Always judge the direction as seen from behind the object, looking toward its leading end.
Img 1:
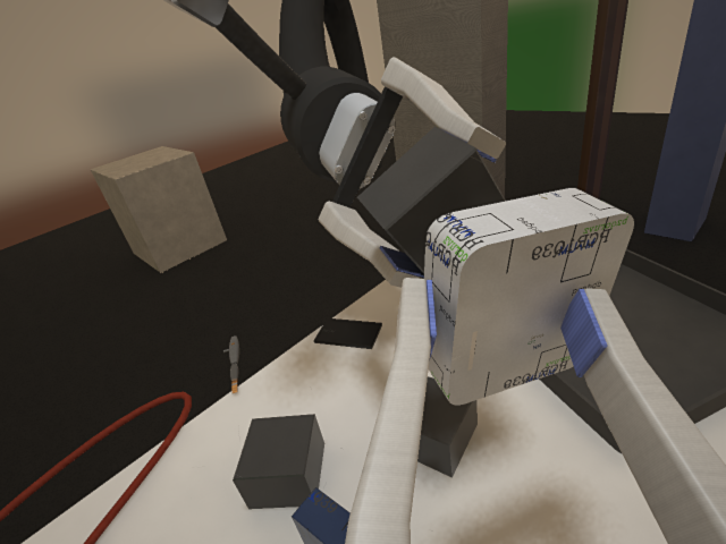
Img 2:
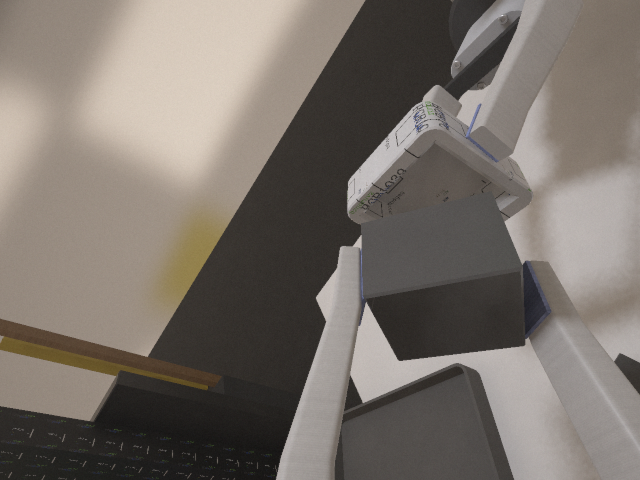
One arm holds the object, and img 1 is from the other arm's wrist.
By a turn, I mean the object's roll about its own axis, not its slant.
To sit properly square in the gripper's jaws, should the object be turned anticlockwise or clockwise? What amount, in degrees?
Clockwise, 25°
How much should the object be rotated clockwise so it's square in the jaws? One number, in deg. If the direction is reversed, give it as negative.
25
